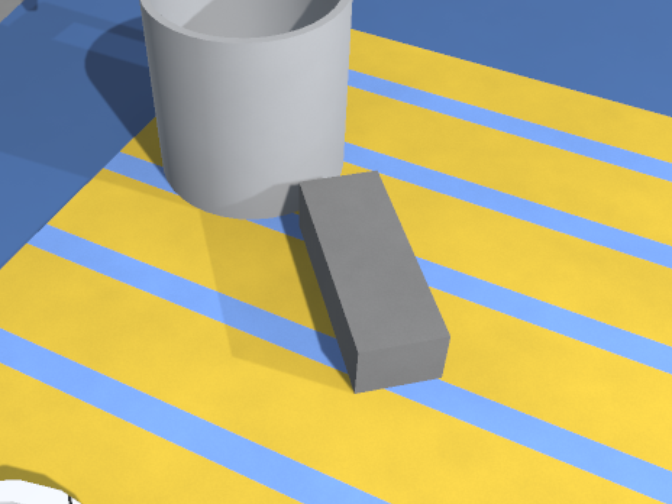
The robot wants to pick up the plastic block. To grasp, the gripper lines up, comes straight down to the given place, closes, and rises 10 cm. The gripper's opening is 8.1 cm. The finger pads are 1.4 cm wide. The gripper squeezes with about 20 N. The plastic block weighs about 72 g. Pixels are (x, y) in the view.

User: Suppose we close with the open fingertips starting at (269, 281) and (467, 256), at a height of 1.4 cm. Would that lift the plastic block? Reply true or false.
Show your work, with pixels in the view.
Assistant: Way in: clear.
The fingers overlap it by 1.0 cm from their tips.
Width at the pads: 3.4 cm
Once gripped, the pads press on it head-on.
Weight: about 72 g
Center of mass: (366, 274), 0.1 cm horizontally from the middle of where it's gripped
The pads can hold that.
Answer: true
